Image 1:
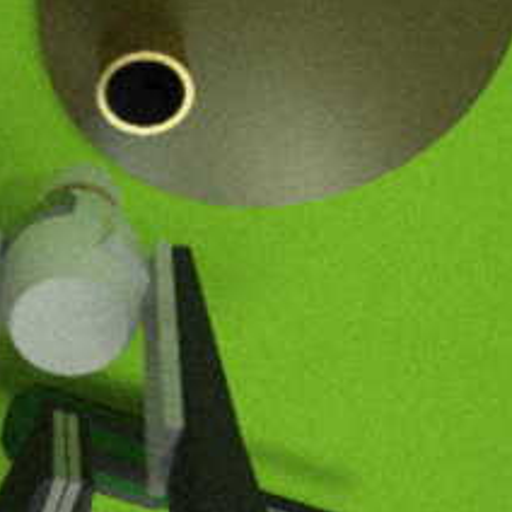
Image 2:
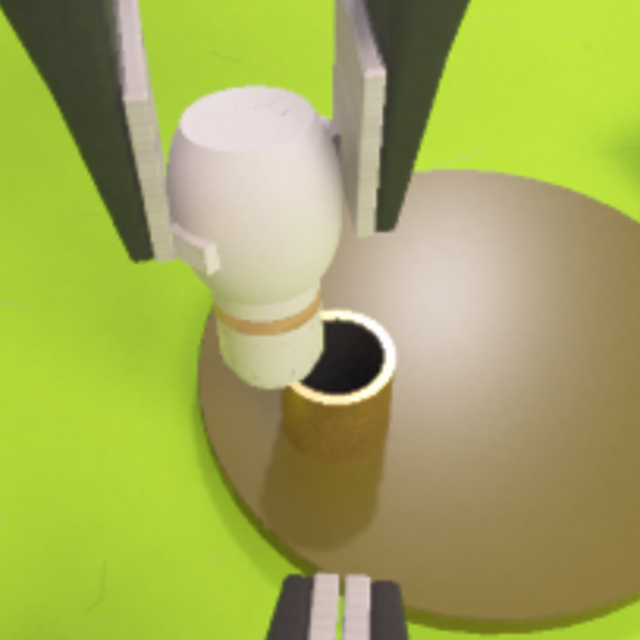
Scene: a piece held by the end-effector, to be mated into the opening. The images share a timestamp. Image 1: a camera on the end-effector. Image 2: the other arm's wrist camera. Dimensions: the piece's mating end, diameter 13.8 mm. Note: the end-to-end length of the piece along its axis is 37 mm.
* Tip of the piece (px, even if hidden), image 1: (82, 190)
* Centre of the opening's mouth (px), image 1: (145, 94)
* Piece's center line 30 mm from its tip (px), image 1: (72, 293)
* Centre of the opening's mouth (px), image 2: (336, 355)
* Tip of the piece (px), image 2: (274, 361)
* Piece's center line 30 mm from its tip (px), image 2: (253, 171)
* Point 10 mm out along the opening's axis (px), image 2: (336, 314)
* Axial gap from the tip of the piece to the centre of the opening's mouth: 15.6 mm
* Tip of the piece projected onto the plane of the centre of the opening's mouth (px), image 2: (278, 425)
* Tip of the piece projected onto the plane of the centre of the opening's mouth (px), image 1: (85, 138)

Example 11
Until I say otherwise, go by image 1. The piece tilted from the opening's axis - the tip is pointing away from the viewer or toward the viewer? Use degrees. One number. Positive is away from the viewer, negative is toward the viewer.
11.6

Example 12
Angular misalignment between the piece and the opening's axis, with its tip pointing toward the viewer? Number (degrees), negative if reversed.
-11.6

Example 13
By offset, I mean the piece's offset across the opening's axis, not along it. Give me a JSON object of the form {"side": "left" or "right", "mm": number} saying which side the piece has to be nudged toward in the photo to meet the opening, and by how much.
{"side": "right", "mm": 11.4}

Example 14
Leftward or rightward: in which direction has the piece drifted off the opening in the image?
Leftward

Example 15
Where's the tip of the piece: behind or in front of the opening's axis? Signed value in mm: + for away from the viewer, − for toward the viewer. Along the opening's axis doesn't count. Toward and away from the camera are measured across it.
10.5

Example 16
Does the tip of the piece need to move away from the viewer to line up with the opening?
No
